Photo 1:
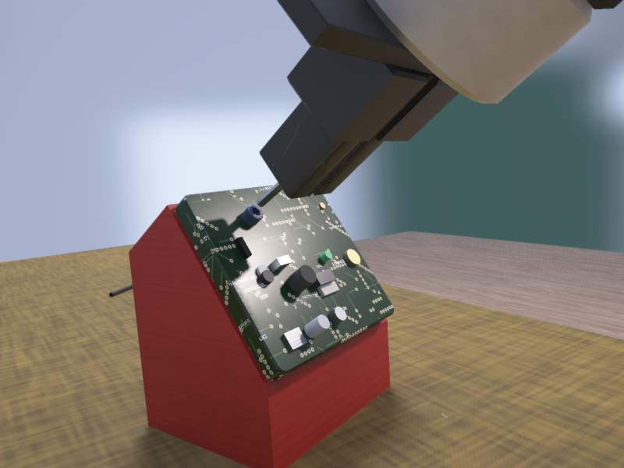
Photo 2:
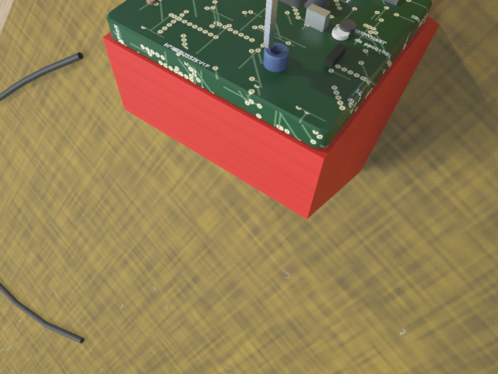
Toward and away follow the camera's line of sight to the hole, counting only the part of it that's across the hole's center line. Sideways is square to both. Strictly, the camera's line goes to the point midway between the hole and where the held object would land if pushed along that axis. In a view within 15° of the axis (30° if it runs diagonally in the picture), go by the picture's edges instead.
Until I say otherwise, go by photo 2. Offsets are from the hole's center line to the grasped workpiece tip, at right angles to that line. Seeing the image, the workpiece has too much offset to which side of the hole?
The left
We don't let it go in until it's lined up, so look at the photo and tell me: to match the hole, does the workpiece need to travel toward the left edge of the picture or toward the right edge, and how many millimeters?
Toward the right edge, 2.3 mm
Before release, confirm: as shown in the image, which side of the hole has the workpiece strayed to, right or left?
Left
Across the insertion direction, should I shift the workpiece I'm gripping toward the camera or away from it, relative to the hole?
I should shift it away from the camera.
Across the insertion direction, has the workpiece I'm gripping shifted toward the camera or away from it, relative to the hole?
It has shifted toward the camera.
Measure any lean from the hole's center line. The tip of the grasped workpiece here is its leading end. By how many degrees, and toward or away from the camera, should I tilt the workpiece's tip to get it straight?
2.6 degrees, away from the camera.
